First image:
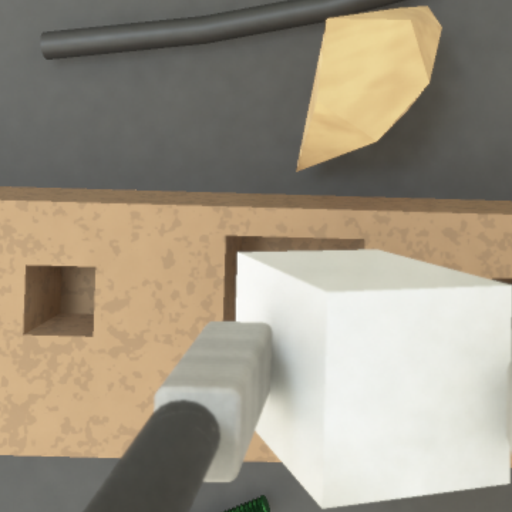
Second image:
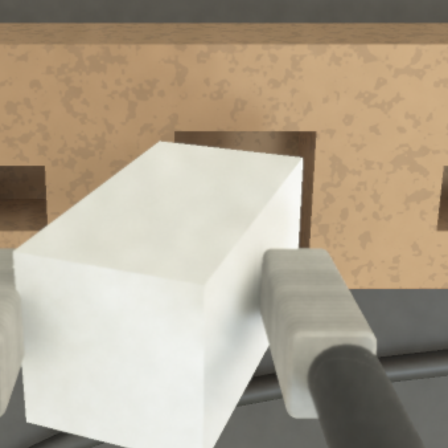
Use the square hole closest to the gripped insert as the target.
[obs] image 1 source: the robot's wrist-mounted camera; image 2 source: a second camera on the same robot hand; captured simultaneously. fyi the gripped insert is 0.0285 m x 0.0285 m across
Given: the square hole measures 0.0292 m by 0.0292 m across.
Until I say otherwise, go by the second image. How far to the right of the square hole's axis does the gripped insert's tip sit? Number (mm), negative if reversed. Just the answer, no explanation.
-4

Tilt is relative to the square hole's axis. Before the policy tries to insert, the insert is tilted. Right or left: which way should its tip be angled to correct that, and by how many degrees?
Left, 22.0 degrees

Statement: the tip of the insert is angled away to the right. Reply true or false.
true

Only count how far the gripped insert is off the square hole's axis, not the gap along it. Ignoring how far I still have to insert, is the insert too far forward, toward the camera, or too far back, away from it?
It's too far forward.

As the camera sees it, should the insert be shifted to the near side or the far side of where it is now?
the far side
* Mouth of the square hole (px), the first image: [293, 307]
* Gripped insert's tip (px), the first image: [307, 324]
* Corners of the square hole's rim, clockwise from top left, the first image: [225, 235], [365, 239], [360, 379], [221, 375]
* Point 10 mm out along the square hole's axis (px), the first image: [287, 317]
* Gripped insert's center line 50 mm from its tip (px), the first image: [409, 384]
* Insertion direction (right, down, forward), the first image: [-0.01, 0.02, 1.00]
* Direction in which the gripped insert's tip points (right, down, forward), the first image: [-0.39, 0.05, 0.92]
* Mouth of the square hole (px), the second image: [243, 198]
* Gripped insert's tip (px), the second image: [227, 218]
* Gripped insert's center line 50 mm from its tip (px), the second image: [121, 343]
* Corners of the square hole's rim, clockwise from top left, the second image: [174, 131], [316, 131], [308, 263], [173, 263]
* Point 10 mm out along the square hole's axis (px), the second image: [247, 215]
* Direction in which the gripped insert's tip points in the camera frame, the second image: [0.38, -0.34, 0.86]
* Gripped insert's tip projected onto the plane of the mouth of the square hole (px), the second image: [223, 196]
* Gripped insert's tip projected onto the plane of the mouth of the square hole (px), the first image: [313, 310]

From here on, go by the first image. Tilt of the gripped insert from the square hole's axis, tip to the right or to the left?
Left

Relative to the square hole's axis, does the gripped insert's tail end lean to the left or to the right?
Right
